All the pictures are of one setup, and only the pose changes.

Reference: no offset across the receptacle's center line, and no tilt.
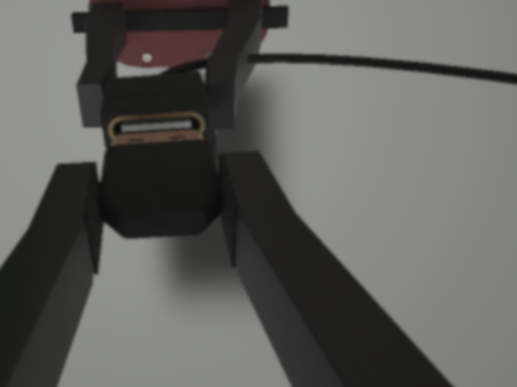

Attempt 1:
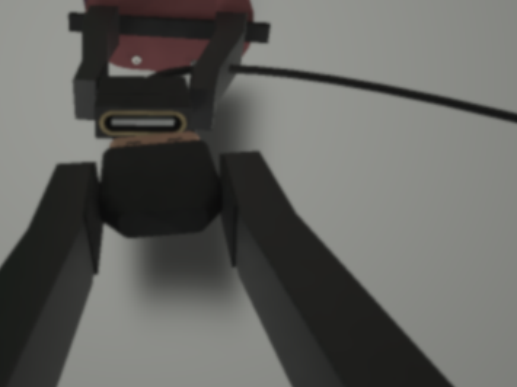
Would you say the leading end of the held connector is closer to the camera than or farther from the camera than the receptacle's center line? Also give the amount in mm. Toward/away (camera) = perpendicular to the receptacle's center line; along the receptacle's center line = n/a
closer, 6 mm
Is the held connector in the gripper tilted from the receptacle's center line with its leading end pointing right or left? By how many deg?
left, 2 deg
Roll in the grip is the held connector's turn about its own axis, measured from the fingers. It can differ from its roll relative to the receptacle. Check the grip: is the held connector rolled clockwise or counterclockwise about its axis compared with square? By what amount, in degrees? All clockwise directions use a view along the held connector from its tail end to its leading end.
0 deg
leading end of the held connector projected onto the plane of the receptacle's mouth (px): (152, 108)

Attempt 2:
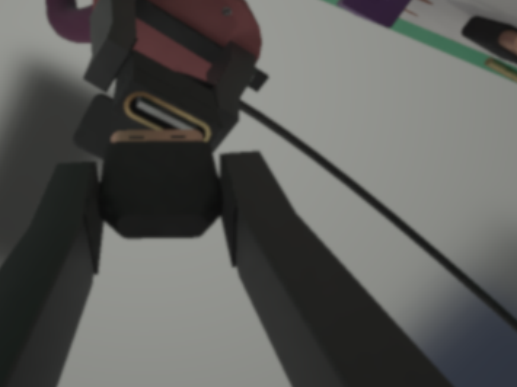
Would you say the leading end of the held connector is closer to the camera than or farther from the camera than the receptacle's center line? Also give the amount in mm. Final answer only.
0 mm
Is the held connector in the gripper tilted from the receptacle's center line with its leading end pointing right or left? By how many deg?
0 deg
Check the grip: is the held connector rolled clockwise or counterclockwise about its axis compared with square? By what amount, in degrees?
clockwise, 4 deg
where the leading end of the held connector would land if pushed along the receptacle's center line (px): (156, 121)

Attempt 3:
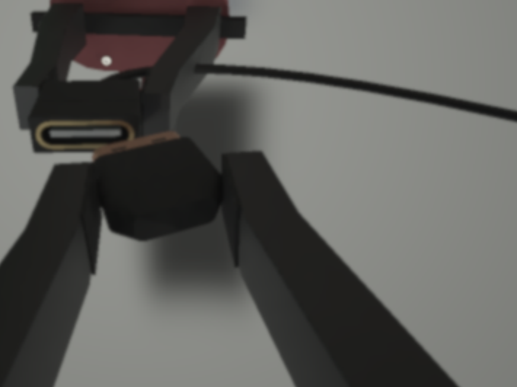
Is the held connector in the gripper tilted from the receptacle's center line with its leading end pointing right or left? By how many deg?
left, 15 deg
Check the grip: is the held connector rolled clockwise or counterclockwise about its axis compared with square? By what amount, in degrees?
counterclockwise, 1 deg
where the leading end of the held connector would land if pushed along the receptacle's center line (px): (136, 136)

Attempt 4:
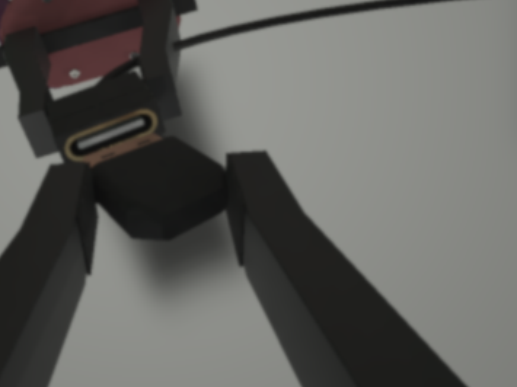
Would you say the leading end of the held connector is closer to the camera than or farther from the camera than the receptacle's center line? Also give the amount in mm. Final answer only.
0 mm
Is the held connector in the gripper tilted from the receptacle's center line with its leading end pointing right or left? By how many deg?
left, 18 deg
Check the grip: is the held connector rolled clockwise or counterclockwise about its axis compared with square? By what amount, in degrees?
clockwise, 3 deg
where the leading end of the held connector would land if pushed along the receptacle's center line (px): (112, 135)

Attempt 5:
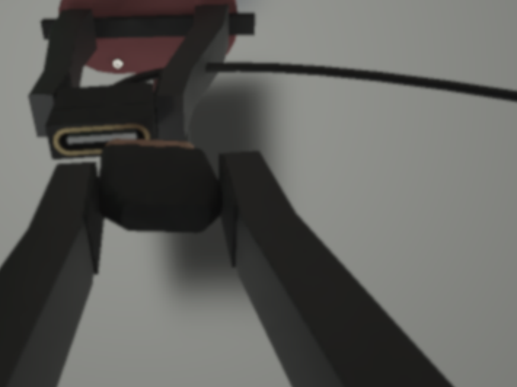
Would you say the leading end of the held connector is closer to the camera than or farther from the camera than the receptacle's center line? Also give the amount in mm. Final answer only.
closer, 2 mm
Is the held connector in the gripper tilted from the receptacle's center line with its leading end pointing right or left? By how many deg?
left, 4 deg
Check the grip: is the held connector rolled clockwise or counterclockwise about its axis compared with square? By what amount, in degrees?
clockwise, 10 deg
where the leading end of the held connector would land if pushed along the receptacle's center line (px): (149, 137)

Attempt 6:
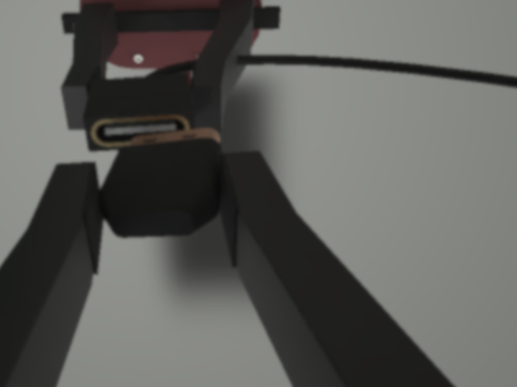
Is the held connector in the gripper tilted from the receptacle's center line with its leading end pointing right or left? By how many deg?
right, 13 deg
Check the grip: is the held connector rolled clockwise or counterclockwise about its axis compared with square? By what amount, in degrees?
counterclockwise, 12 deg
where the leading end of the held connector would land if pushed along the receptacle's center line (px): (173, 130)

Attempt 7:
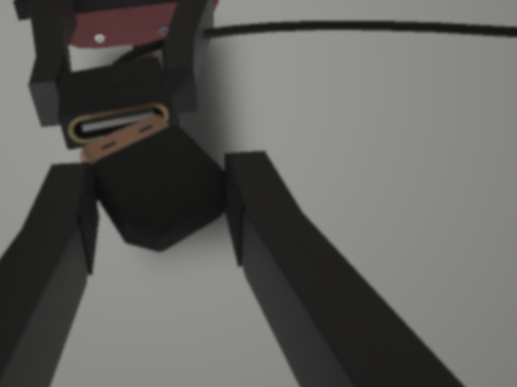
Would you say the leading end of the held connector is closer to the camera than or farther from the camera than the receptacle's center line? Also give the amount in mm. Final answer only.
0 mm
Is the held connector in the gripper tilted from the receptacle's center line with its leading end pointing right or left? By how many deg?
left, 23 deg
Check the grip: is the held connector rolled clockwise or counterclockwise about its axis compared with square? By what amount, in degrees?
clockwise, 3 deg
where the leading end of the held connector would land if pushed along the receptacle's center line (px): (119, 123)
